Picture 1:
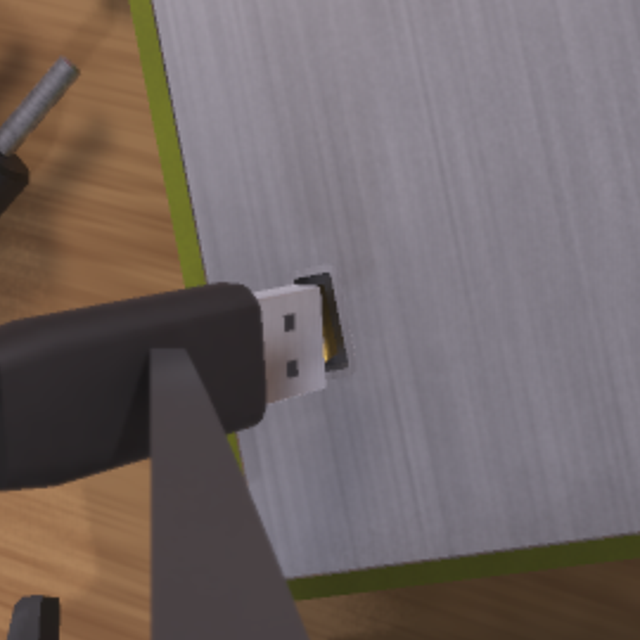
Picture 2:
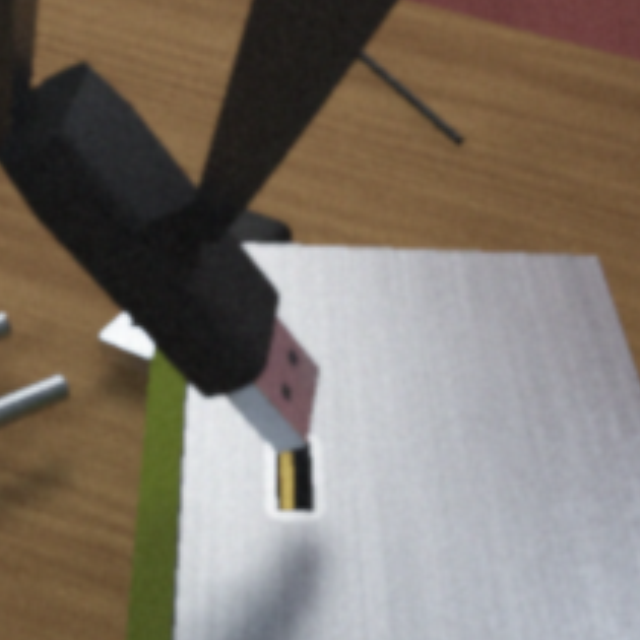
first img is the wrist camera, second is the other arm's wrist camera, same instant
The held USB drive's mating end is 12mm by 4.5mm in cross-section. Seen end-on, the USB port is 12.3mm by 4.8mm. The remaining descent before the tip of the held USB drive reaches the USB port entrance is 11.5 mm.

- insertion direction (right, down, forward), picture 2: [-0.10, 0.74, 0.66]
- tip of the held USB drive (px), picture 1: [309, 336]
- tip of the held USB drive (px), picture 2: [299, 411]
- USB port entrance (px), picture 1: [321, 323]
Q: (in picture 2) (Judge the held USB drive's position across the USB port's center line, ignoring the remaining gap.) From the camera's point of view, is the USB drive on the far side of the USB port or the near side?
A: The near side
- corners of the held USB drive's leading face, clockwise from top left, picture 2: [290, 378], [322, 368], [309, 446], [275, 456]
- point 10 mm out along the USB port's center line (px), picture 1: [310, 327]
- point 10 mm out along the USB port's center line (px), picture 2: [298, 415]
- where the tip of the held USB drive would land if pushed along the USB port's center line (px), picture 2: [294, 480]
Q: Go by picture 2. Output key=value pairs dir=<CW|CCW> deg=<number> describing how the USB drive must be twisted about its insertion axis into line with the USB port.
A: dir=CCW deg=11
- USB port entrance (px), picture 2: [294, 475]
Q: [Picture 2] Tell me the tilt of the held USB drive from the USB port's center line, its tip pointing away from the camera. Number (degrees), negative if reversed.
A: +3
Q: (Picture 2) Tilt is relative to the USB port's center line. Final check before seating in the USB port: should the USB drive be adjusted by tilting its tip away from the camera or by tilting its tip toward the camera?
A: It should be adjusted by tilting its tip 3° toward the camera.
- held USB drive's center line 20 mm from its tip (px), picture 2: [200, 295]
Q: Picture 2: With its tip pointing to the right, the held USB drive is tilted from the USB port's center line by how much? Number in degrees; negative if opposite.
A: +34
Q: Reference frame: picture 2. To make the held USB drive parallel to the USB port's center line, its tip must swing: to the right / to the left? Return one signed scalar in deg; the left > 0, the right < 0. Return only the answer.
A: +34
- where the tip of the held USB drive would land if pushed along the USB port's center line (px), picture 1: [322, 330]
